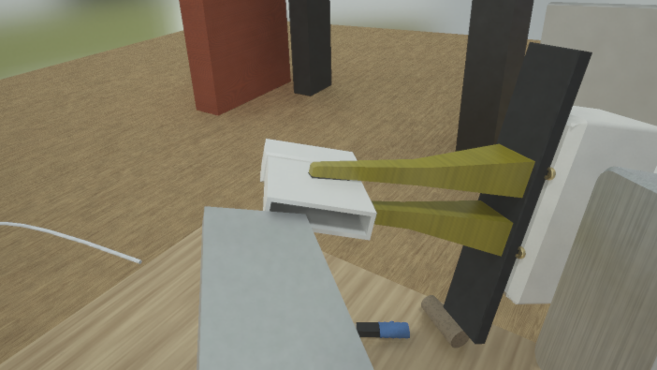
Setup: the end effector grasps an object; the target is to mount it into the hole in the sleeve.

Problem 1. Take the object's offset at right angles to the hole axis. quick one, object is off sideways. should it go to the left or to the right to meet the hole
to the right

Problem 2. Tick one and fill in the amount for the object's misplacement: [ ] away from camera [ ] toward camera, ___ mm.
Toward camera, 2.4 mm

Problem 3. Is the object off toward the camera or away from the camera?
toward the camera

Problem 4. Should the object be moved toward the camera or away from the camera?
away from the camera

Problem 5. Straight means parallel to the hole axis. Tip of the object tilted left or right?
Left
